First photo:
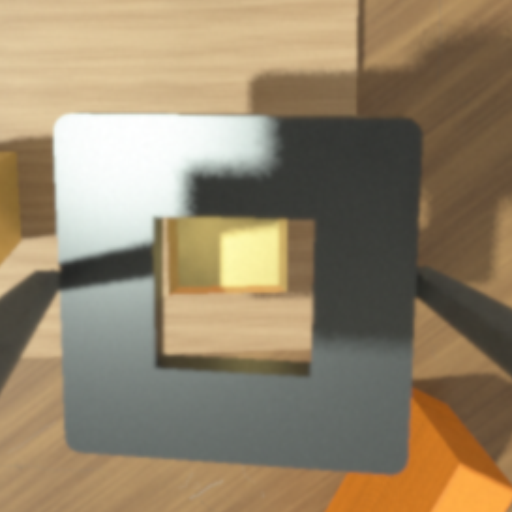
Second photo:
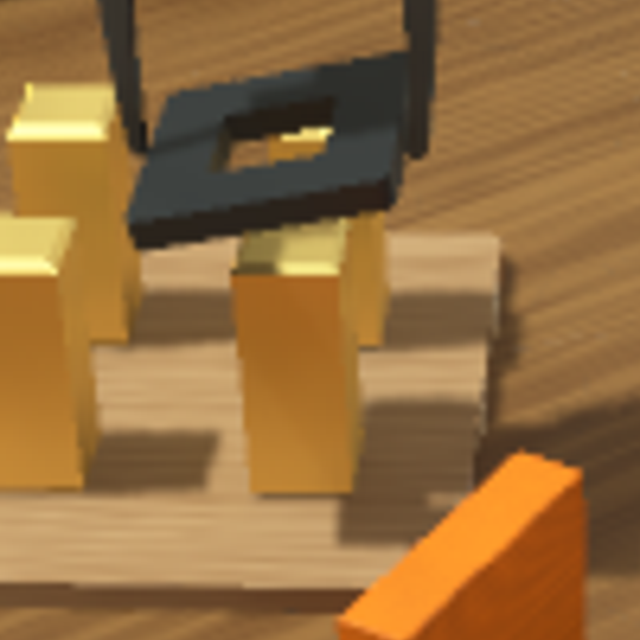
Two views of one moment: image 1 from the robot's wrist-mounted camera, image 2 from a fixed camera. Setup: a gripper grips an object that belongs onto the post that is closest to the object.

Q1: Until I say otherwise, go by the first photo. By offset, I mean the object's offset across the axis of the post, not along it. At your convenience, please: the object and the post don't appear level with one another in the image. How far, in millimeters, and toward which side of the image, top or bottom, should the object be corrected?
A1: Toward the top, 4 mm
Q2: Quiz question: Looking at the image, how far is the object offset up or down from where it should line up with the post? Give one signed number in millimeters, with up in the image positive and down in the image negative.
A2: -4 mm
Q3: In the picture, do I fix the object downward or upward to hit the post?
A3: Fix it upward in the picture.
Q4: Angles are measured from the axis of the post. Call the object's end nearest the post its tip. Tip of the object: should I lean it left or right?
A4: Left.
